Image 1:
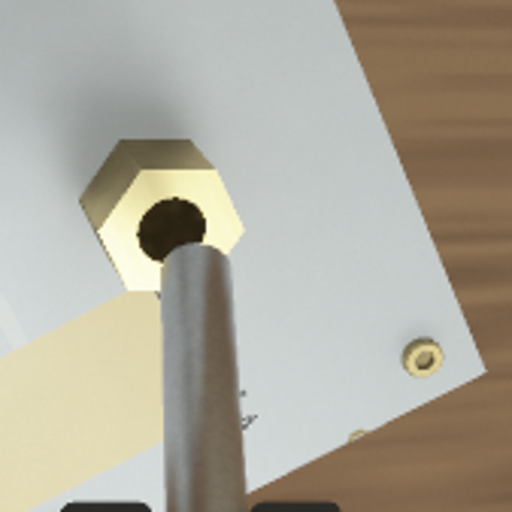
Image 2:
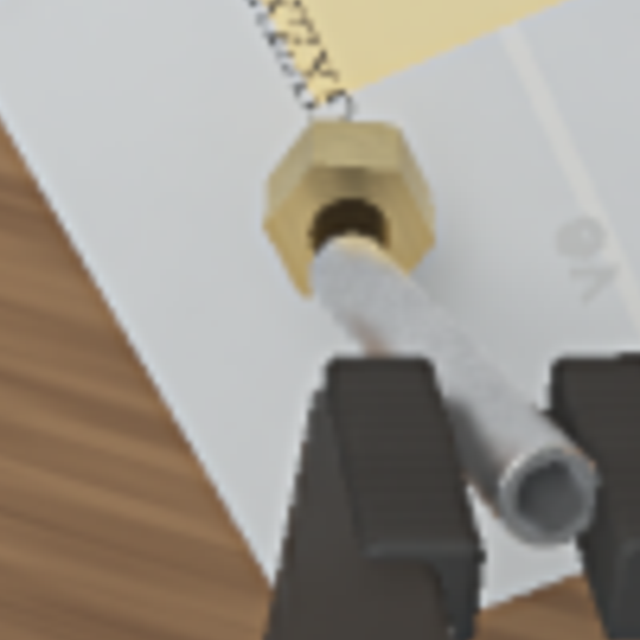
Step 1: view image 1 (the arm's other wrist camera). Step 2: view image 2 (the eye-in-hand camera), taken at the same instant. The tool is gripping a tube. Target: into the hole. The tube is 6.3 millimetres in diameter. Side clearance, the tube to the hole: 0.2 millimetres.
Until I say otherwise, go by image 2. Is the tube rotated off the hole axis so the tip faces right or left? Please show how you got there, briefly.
Tip at (349, 274)
30 mm back along its center line: (458, 395)
If it were straight, that would be at (350, 494)
The difference has a component of 107.9 px right
At about 15.43 px/mm, that's 107.9 / 15.43 = 7.0 mm
Its tail end leans asin(7.0 / 30) = 13° that way, so its tip points left
Answer: left
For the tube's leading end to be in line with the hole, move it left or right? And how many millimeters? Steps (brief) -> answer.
Tip at (349, 274), hole at (349, 234)
Gap along the axis ≈ 8.2 mm
Pushed straight in, it lands at (349, 225)
Its miss has a component of 0.8 px left
Scale that way ≈ 12.54 px/mm
Offset = 0.8 / 12.54 = 0.1 mm
Answer: right, 0.1 mm
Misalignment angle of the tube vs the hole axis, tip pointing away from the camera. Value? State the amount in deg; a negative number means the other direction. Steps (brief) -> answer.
Tip at (349, 274)
30 mm back along its center line: (458, 395)
If it were straight, that would be at (350, 494)
The difference has a component of 85.2 px toward the camera
At about 13.02 px/mm, that's 85.2 / 13.02 = 6.5 mm
Its tail end leans asin(6.5 / 30) = 13° that way, so its tip points away from the camera
Answer: 13
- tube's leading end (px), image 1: (196, 272)
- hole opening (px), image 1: (171, 231)
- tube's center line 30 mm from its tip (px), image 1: (205, 497)
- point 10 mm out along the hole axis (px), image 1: (201, 271)
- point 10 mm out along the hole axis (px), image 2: (350, 295)
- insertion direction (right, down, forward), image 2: [0.11, -0.47, 0.88]
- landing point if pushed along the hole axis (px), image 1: (172, 239)
